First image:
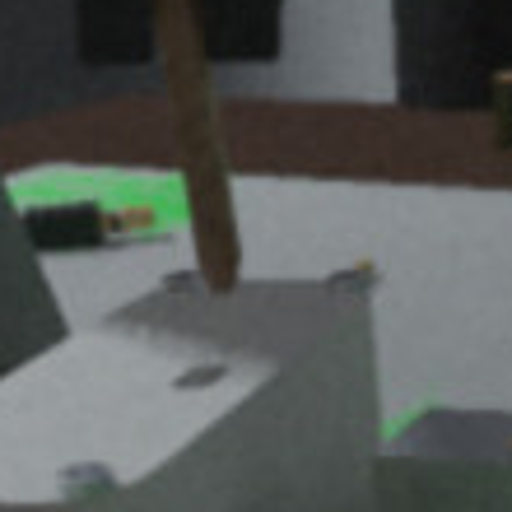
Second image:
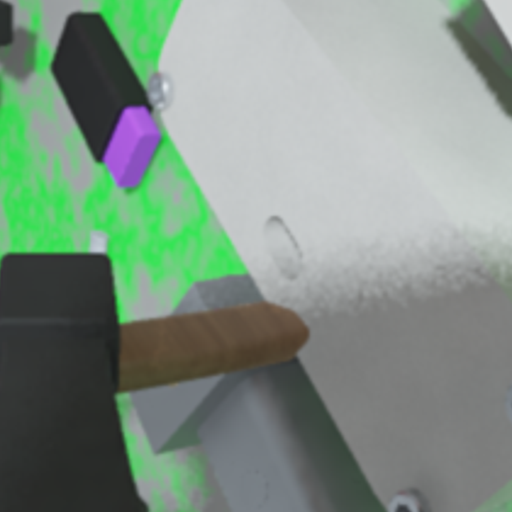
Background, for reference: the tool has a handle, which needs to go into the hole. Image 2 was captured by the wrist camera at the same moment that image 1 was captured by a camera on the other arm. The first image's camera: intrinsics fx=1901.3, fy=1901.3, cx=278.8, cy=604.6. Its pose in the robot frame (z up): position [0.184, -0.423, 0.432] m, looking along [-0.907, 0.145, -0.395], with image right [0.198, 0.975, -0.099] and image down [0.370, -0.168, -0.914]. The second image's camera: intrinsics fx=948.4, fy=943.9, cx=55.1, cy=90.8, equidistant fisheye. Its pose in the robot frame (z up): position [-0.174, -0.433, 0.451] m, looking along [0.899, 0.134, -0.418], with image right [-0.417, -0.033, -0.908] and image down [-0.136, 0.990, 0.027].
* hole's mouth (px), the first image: [201, 377]
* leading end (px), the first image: [224, 288]
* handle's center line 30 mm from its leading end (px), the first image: [188, 70]
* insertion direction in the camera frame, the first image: [0.10, 0.91, 0.39]
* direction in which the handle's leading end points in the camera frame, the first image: [0.16, 0.93, 0.34]
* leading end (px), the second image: [296, 326]
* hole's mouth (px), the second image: [282, 247]
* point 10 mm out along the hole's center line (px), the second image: [230, 255]
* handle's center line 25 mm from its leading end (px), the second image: [150, 352]
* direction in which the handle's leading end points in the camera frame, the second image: [0.88, 0.01, 0.48]
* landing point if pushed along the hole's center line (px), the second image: [338, 317]
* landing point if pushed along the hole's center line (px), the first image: [230, 343]

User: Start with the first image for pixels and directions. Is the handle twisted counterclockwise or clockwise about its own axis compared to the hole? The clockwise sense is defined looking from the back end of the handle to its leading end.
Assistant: counterclockwise

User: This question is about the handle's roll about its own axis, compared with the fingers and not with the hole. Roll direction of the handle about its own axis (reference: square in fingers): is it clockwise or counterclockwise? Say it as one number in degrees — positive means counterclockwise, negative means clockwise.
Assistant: -16

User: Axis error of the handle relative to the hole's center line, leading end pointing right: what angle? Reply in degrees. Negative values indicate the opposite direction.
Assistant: 3

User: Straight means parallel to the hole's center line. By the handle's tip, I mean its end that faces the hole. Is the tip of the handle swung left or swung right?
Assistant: It's swung right.

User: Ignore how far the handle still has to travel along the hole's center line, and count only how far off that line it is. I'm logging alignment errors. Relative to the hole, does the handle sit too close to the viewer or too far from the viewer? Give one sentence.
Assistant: It sits too far from the viewer.

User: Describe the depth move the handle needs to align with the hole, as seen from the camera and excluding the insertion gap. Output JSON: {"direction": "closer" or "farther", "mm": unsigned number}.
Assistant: {"direction": "closer", "mm": 15}

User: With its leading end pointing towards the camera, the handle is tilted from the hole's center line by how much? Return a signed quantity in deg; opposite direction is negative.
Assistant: 3

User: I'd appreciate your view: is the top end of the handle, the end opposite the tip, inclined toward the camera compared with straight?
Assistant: No

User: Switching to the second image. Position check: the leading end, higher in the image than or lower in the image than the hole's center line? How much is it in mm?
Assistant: lower, 12 mm
